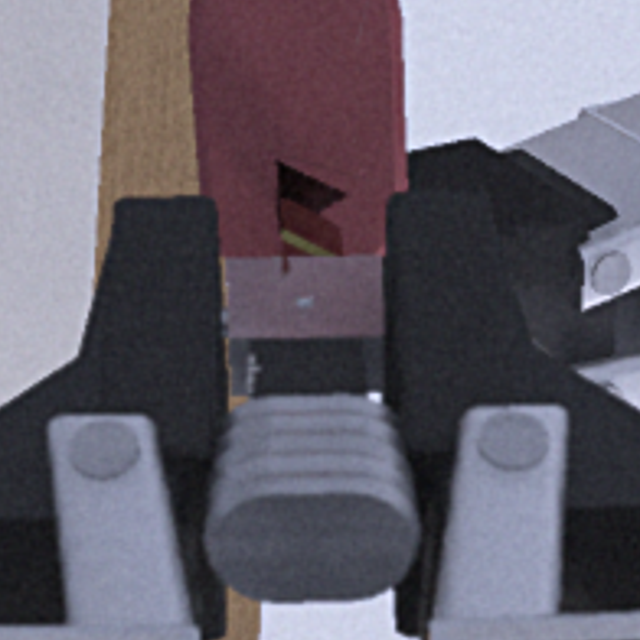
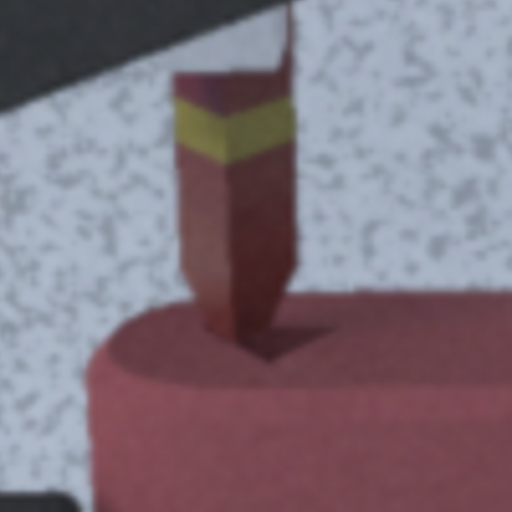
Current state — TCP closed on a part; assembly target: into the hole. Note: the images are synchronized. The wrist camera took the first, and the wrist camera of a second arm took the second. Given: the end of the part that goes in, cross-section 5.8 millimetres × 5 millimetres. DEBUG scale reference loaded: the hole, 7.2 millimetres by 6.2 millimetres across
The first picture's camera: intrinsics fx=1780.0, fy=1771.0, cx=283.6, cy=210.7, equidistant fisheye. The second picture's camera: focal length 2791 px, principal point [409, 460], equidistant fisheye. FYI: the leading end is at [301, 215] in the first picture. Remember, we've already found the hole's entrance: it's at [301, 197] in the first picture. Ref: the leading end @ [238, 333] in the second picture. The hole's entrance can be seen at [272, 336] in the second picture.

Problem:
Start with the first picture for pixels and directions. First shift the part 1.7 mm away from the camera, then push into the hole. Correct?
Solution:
No. That move goes the wrong way. Shift the part 1.7 mm towards the camera. Then slide it straight in.
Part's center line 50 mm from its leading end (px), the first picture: [312, 539]
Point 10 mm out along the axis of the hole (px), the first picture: [302, 245]
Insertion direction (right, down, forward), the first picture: [0.00, -0.40, 0.92]
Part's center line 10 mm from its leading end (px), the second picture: [231, 130]
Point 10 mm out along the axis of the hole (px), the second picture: [266, 132]
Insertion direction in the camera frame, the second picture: [0.01, 0.94, 0.34]
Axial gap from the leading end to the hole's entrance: 0.2 mm
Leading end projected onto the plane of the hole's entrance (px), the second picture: [238, 336]
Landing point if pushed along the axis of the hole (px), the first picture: [301, 215]
